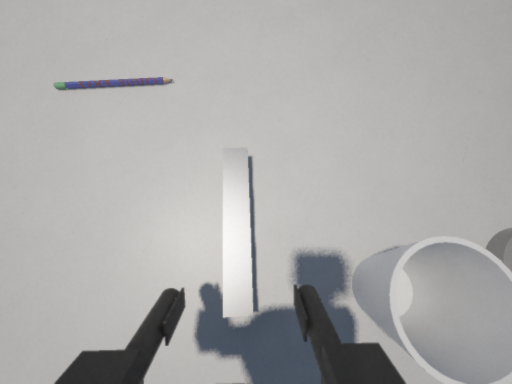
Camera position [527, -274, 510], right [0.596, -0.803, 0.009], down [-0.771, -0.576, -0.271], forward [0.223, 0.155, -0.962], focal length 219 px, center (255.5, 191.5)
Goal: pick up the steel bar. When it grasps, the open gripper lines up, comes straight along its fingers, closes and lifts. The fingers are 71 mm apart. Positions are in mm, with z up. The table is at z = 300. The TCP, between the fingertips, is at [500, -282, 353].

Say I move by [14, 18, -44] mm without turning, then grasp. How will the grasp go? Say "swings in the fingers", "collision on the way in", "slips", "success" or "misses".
success

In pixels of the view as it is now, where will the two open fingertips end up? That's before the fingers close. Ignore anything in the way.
[196, 259] and [277, 257]

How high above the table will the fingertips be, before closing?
10 mm

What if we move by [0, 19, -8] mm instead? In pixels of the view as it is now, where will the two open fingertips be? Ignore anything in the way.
[168, 277] and [269, 274]

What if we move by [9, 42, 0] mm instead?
[148, 246] and [250, 243]

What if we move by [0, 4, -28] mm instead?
[191, 286] and [282, 283]

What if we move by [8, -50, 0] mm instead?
[252, 337] and [365, 333]

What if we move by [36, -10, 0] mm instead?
[231, 260] and [334, 258]

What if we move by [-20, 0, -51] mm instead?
[187, 305] and [270, 303]

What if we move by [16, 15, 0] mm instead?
[184, 261] and [288, 259]
